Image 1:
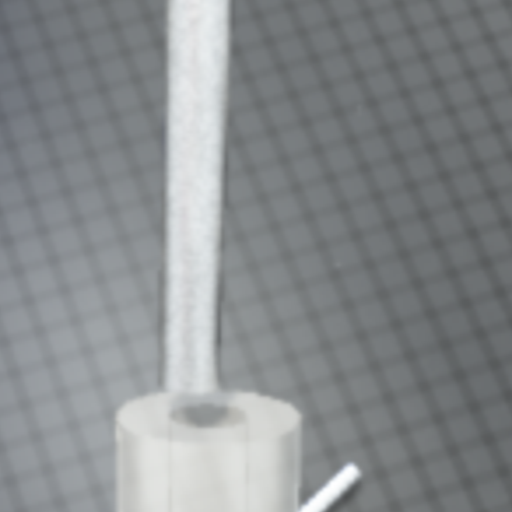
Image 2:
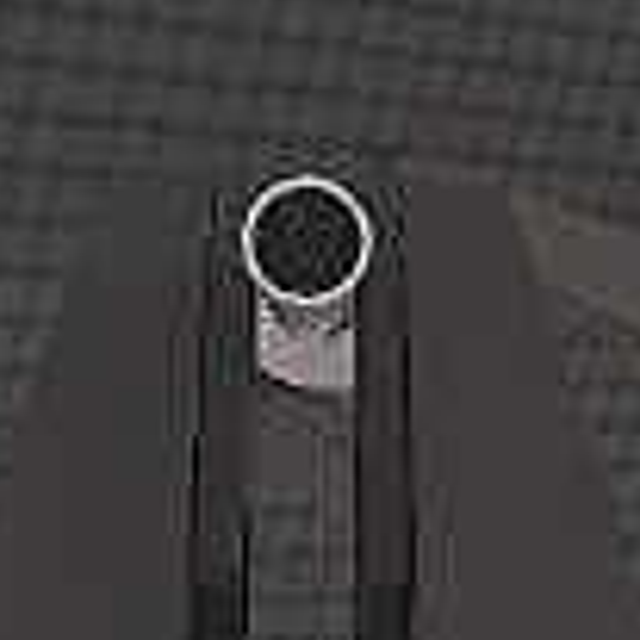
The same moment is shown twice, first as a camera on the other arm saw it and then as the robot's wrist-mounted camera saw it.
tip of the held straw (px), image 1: (188, 385)
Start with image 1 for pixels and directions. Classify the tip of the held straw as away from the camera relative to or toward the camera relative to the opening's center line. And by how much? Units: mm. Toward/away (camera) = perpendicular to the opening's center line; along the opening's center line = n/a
away, 1 mm
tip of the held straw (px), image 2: (305, 314)
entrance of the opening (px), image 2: (321, 299)
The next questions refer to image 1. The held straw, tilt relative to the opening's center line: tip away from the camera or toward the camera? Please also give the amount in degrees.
away, 1.2 degrees
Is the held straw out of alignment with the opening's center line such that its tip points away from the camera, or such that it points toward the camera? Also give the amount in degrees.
away, 1.2 degrees
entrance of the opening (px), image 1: (208, 415)
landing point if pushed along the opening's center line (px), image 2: (306, 314)
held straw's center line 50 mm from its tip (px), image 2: (305, 297)
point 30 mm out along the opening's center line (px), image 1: (210, 40)
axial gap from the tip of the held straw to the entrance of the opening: 2 mm
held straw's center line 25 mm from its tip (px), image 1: (197, 75)
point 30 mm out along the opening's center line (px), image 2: (311, 295)
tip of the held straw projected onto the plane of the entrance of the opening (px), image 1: (188, 413)
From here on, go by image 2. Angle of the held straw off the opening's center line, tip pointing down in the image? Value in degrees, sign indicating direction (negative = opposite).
1.0
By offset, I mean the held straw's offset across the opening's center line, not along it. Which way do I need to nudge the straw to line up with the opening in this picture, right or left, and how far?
Right, 1 mm
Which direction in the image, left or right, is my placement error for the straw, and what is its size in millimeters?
Left, 1 mm
